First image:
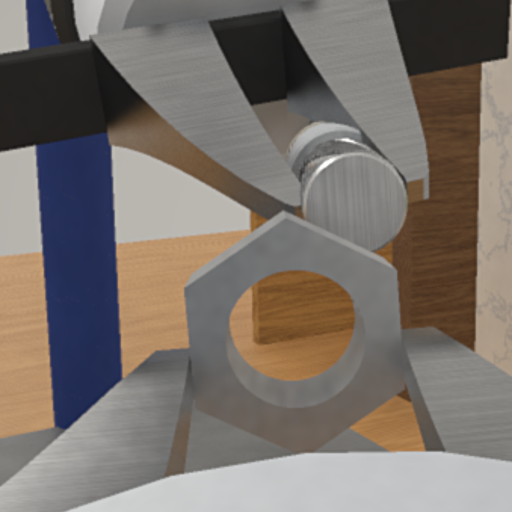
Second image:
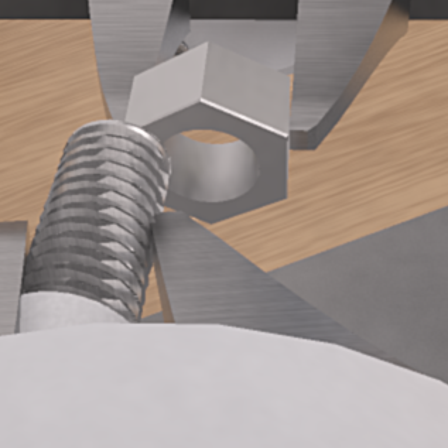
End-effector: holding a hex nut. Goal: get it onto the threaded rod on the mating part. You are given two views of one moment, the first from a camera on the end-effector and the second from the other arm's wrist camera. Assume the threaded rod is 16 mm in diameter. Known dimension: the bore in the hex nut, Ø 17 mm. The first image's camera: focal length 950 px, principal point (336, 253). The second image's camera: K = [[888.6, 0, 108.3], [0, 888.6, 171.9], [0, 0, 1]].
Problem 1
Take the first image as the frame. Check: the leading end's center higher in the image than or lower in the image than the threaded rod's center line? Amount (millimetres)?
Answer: lower, 13.7 mm

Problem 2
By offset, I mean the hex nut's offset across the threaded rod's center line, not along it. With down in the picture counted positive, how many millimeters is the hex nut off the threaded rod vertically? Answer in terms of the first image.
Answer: 13.7 mm

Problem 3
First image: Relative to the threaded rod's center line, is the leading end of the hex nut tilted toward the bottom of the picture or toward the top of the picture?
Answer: down

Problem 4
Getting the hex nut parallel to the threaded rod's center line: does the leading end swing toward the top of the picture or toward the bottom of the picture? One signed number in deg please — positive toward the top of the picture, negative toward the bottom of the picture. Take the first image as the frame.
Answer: +4.2

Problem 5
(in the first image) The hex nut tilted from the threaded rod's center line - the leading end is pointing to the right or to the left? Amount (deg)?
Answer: left, 0.9 degrees
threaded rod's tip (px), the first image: (355, 205)
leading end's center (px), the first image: (292, 319)
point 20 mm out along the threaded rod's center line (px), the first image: (369, 226)
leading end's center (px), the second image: (206, 167)
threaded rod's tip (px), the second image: (117, 159)
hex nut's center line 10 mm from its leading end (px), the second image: (211, 124)
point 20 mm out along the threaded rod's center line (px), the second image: (140, 74)
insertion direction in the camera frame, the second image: [-0.19, 0.68, -0.71]
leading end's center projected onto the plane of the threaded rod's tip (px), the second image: (196, 225)
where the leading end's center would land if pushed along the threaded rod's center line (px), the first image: (290, 297)
